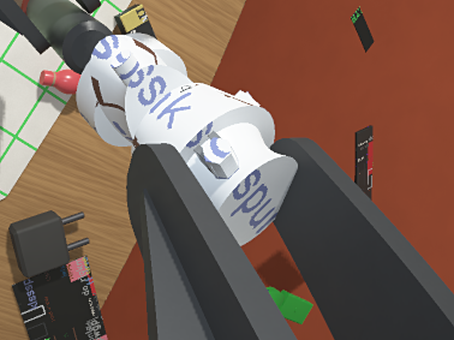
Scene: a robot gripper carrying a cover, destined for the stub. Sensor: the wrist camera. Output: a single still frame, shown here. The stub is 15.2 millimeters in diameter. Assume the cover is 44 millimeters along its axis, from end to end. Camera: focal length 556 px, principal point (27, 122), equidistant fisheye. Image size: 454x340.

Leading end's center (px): (122, 81)
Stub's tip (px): (91, 50)
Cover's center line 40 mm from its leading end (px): (240, 191)
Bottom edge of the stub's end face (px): (90, 70)
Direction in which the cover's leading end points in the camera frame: [-0.42, -0.54, 0.73]
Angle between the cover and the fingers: 16°
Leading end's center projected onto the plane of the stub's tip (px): (91, 52)
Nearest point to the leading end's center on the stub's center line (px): (122, 79)
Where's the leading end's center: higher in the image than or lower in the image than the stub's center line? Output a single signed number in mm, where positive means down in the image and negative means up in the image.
0.5
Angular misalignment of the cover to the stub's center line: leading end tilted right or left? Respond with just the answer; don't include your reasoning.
Left
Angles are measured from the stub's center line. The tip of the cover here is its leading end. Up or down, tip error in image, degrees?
Up 13°
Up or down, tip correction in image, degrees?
Down 13°
